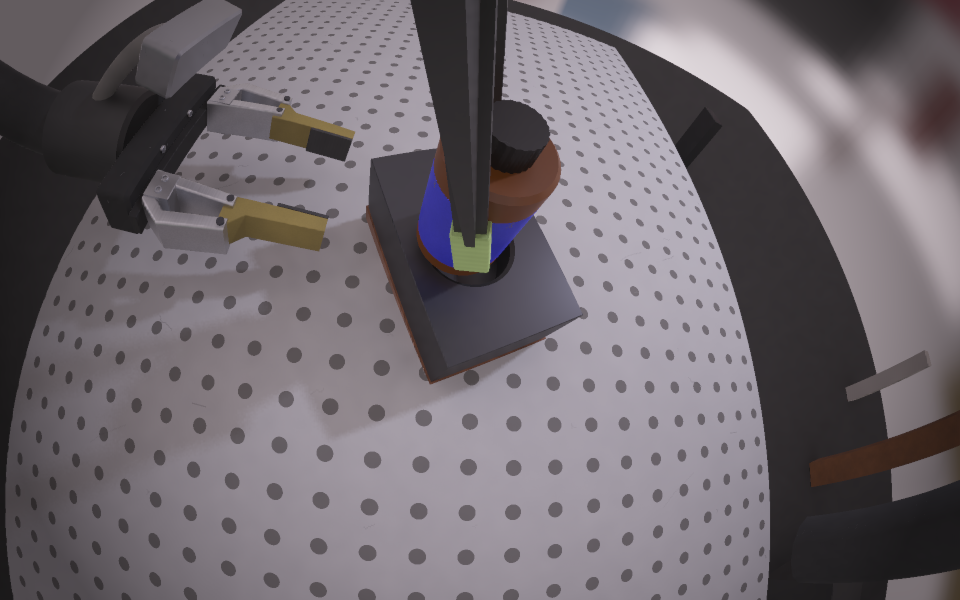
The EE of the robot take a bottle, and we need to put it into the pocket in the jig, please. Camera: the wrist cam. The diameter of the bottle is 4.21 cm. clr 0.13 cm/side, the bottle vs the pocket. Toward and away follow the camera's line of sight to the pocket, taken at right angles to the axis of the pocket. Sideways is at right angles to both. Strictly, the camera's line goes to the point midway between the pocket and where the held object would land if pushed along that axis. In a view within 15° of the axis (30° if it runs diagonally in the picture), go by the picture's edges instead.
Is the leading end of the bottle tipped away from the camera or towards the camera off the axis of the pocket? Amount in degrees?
away, 5 degrees
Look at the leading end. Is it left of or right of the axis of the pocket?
left
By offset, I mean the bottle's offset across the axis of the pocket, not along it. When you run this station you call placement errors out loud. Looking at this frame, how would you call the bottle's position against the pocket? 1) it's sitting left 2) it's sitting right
1
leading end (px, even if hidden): (458, 236)
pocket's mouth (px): (470, 242)
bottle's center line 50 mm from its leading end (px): (487, 180)
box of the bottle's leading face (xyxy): [420, 203, 495, 272]
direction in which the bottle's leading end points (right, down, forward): [-0.26, 0.26, 0.93]
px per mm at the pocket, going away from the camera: 1.7
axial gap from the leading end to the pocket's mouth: 4 mm
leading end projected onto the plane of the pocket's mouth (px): (456, 240)
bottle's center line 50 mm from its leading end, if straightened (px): (490, 171)
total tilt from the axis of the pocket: 5 degrees
